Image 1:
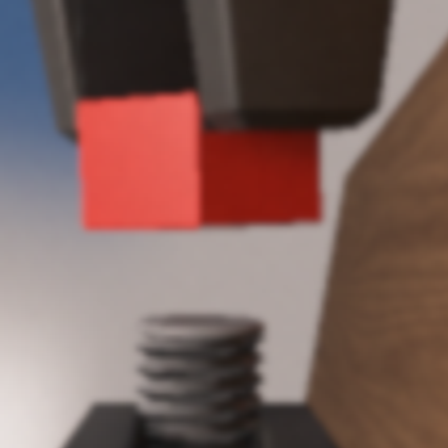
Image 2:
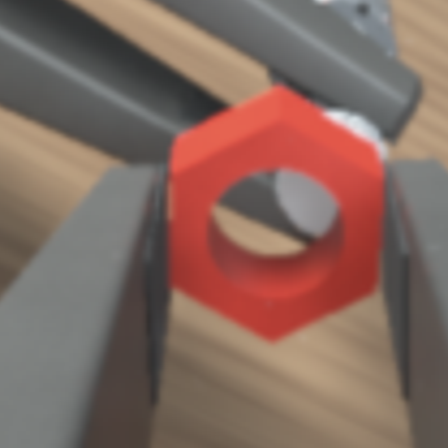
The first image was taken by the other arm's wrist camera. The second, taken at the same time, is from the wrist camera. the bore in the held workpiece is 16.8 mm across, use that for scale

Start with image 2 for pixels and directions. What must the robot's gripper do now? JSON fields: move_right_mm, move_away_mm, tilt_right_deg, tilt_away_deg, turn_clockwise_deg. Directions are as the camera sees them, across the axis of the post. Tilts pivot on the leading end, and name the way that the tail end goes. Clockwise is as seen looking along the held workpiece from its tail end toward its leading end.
{"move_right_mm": 7.6, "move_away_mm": 3.4, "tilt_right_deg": -2, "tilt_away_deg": 1, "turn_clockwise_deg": 0}
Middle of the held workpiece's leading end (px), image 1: (205, 226)
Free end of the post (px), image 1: (200, 320)
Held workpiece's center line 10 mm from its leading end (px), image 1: (202, 135)
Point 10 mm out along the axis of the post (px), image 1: (201, 236)
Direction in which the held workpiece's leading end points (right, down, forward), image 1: [0.03, 0.99, 0.16]
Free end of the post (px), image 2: (331, 188)
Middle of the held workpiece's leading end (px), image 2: (274, 194)
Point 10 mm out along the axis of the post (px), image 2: (332, 216)
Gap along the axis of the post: 12 mm
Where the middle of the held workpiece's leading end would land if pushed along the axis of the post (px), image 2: (277, 163)
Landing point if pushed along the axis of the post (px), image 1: (204, 328)
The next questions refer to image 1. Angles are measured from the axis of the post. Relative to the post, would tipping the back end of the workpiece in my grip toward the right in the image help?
Yes
